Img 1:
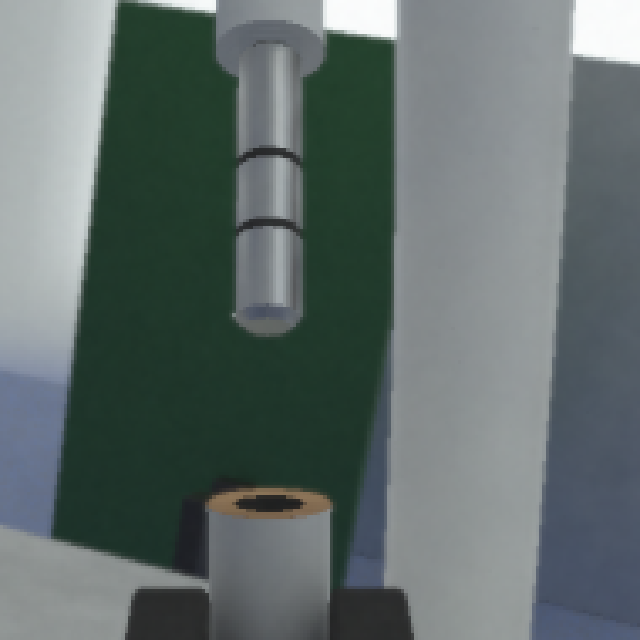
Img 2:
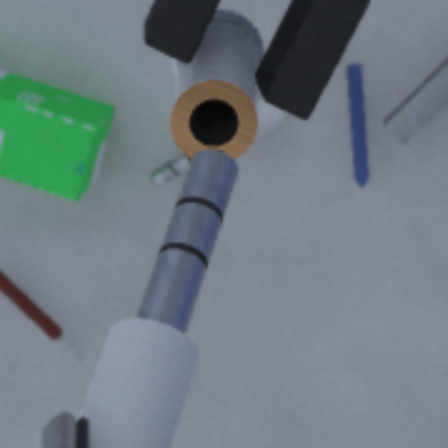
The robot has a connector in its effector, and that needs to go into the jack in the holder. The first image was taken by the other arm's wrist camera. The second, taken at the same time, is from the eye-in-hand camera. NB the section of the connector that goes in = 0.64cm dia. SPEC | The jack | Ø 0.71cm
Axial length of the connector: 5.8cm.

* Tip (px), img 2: (216, 161)
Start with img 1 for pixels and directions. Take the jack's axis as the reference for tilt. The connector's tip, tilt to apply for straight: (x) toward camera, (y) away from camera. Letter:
y
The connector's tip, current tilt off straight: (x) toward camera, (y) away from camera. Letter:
x
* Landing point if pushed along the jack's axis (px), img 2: (218, 116)
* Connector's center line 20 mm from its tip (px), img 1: (269, 140)
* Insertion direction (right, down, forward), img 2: [0.10, -0.51, 0.85]
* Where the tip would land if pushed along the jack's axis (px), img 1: (267, 506)
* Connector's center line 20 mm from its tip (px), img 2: (176, 281)
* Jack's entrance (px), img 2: (213, 123)
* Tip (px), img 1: (267, 326)
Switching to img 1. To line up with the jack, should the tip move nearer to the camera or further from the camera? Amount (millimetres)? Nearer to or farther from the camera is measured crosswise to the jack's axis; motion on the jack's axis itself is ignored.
Further, 1.2 mm
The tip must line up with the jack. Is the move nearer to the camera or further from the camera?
Further
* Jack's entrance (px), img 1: (269, 503)
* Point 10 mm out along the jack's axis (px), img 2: (212, 147)
